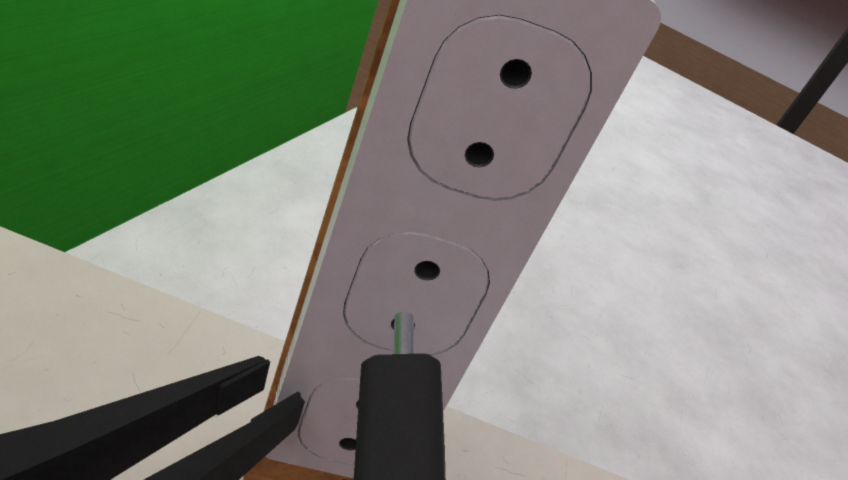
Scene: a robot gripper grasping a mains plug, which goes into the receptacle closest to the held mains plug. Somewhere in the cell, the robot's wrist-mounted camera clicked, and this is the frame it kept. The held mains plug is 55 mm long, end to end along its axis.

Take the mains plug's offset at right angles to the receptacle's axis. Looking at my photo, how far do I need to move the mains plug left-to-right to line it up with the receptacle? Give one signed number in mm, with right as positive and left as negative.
+1.1 mm
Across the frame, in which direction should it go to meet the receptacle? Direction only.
right
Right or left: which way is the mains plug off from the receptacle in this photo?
It's off to the left.
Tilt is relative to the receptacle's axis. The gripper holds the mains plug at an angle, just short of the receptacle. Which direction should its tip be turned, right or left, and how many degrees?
Right, 3 degrees
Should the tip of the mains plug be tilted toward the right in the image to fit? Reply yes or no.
yes
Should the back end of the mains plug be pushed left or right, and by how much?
Left, 3°
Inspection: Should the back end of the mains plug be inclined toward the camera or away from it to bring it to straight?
The back end should be inclined 9° toward the camera.
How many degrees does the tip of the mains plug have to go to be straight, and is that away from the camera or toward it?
9°, away from the camera
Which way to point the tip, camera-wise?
Away from the camera.
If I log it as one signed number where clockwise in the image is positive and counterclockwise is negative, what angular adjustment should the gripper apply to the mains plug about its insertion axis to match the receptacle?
21°
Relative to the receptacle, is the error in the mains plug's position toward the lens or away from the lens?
Away from the lens
